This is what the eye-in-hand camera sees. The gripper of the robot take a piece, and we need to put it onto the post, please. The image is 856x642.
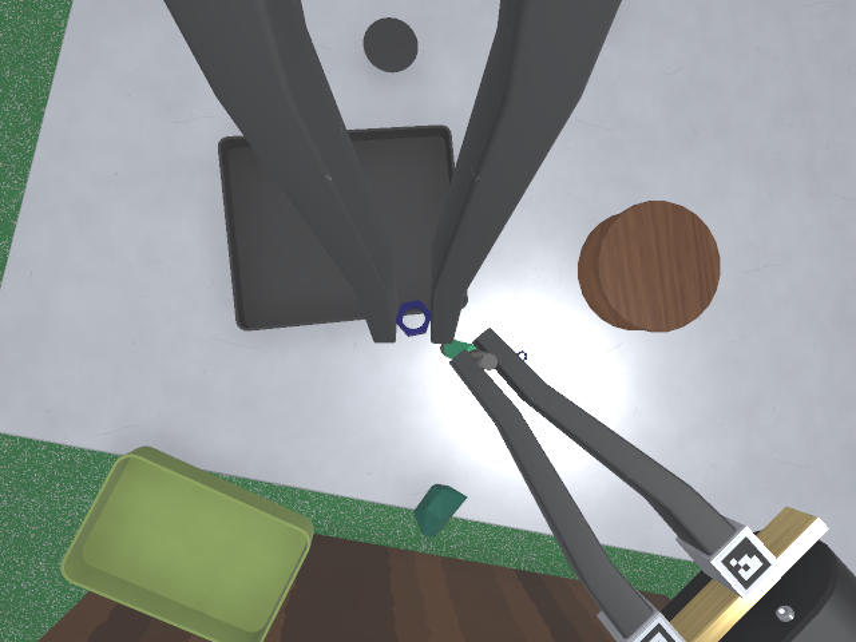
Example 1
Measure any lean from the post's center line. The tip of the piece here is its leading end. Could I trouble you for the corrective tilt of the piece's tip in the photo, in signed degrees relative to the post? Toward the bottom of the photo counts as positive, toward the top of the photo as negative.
-11°
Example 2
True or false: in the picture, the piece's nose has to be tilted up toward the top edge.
True
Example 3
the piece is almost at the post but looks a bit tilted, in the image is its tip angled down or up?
its tip is angled down.
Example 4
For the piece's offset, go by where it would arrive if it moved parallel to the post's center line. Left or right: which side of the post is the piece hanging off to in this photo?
left
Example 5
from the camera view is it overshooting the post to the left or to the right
to the left
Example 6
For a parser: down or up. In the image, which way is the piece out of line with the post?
up
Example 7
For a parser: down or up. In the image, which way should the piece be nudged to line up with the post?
down
